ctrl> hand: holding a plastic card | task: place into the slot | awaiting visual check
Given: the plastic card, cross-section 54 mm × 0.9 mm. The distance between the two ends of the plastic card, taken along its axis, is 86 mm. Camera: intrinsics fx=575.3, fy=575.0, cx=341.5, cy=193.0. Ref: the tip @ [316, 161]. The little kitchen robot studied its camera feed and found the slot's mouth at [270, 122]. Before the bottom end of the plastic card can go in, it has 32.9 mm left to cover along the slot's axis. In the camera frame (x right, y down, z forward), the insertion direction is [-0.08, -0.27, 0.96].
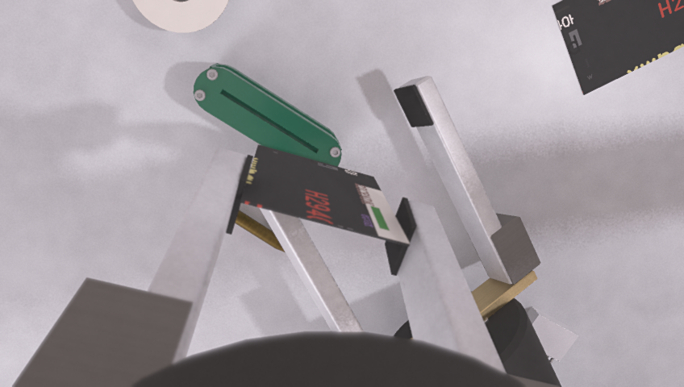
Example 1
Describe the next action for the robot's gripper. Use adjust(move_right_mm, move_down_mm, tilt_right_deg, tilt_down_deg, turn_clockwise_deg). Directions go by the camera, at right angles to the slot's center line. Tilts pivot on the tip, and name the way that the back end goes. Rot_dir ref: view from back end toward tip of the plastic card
adjust(-21.4, -12.9, 0, 0, 17)
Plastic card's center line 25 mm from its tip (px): [318, 175]
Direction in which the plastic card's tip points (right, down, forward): [-0.08, -0.27, 0.96]
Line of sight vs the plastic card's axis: 13.0°
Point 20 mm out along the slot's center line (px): [268, 128]
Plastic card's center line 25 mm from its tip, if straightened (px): [318, 175]
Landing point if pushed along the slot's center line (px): [314, 147]
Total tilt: 0.0°
